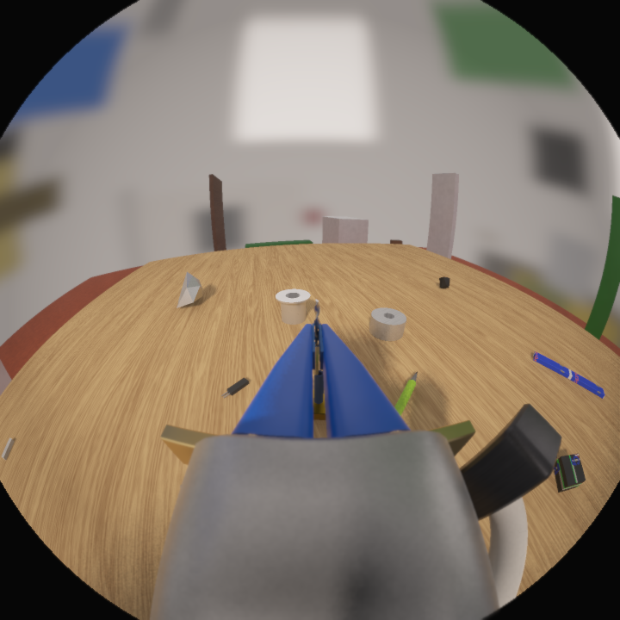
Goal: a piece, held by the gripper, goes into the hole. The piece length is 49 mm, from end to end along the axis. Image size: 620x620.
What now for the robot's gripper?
Shift the piece 2.3 mm right and 2.5 mm away from the camera. Then guide it straight in.
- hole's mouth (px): [319, 373]
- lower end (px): [315, 373]
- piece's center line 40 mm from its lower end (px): [316, 316]
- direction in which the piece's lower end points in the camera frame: [0.00, 0.90, 0.45]
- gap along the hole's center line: 1.8 mm
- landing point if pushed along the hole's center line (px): [315, 375]
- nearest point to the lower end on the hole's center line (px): [319, 371]
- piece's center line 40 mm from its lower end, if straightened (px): [316, 316]
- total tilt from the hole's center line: 0°
